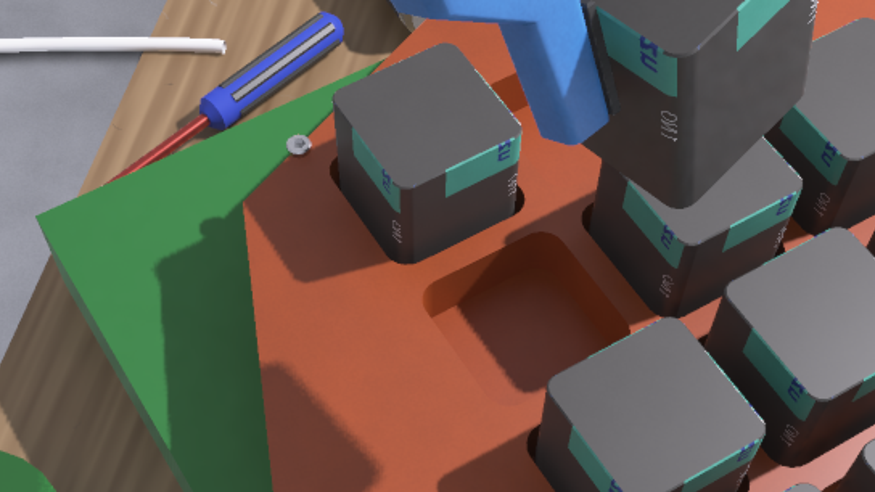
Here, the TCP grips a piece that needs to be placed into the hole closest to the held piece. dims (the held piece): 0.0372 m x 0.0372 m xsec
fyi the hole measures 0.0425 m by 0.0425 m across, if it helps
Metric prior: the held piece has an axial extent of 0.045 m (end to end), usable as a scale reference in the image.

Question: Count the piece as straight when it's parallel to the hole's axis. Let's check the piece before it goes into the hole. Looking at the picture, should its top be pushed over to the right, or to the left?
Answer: Right
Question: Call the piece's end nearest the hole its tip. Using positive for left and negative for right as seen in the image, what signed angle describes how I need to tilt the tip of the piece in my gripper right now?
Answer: 9°
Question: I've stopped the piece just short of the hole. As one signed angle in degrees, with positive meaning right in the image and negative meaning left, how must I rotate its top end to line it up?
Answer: 9°
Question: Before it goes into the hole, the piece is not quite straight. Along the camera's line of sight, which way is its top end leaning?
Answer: Toward the camera
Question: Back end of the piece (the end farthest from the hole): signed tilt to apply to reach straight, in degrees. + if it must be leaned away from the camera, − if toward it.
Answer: 8°
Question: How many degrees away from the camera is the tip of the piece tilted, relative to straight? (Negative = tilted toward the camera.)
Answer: 8°
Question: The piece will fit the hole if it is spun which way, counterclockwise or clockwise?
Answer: clockwise
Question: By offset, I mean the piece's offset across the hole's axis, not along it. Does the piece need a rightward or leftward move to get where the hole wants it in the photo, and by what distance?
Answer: Leftward, 23.6 mm
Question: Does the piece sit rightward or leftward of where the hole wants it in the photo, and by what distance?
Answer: Rightward, 23.6 mm
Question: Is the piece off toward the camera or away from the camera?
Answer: toward the camera
